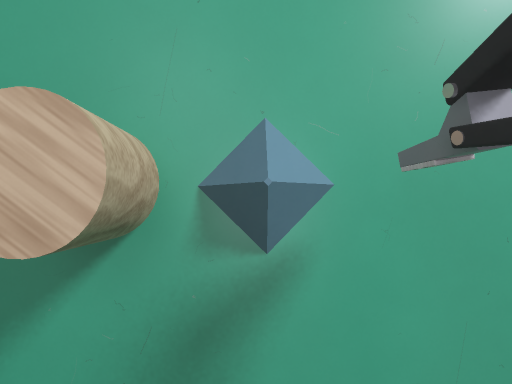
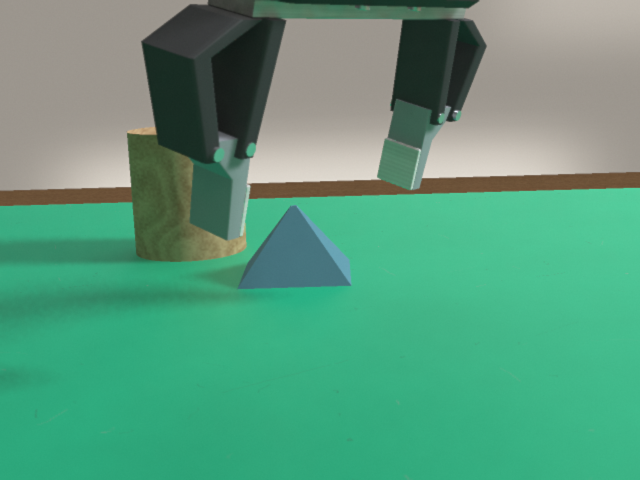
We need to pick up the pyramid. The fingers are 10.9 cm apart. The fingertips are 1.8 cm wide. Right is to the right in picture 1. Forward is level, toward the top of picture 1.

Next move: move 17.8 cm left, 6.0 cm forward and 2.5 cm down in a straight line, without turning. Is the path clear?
Yes.
